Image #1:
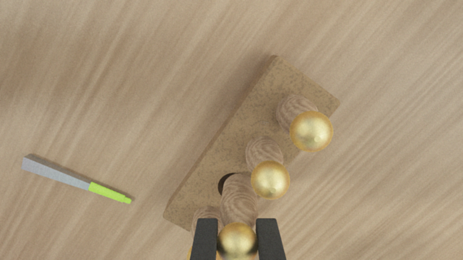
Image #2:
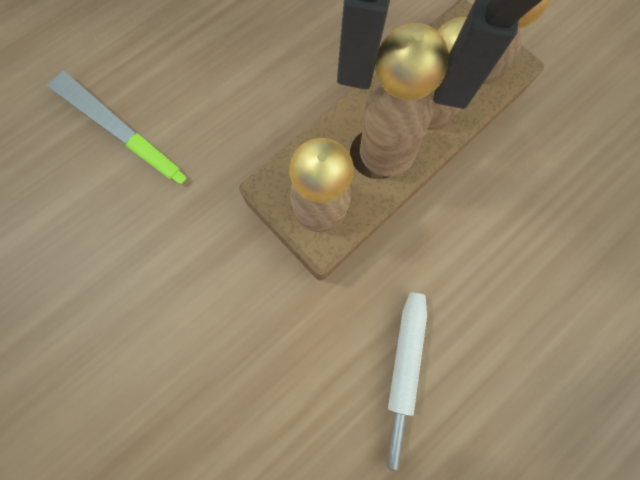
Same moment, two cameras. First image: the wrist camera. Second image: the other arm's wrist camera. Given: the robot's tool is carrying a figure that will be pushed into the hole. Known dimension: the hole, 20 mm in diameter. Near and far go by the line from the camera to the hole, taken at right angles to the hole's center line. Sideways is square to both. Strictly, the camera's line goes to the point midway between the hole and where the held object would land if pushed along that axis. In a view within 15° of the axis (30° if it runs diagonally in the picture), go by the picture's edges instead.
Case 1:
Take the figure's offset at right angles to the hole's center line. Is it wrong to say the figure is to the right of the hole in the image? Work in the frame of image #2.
No
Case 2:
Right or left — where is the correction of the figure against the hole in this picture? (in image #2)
Left
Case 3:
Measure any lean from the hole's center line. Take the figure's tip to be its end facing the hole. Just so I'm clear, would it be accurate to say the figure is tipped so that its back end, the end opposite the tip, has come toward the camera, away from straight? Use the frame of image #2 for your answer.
No
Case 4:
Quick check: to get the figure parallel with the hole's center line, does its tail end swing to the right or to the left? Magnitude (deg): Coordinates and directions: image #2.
3.5 degrees right
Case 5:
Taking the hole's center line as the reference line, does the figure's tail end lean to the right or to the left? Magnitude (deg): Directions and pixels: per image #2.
3.5 degrees left
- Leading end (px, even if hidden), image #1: (239, 188)
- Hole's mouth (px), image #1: (234, 187)
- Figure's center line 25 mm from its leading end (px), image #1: (238, 213)
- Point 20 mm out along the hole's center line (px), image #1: (234, 207)
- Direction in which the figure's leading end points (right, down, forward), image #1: [0.06, -0.29, 0.95]
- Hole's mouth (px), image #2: (377, 153)
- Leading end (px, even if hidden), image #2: (387, 151)
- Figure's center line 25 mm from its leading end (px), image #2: (398, 111)
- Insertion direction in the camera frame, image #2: [-0.01, 0.24, 0.97]
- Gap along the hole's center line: 1.8 mm
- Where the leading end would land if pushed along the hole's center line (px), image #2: (386, 153)
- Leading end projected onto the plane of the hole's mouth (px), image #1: (239, 186)
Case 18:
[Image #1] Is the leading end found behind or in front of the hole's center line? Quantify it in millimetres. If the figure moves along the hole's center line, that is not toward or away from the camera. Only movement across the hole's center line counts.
0.4 mm in front
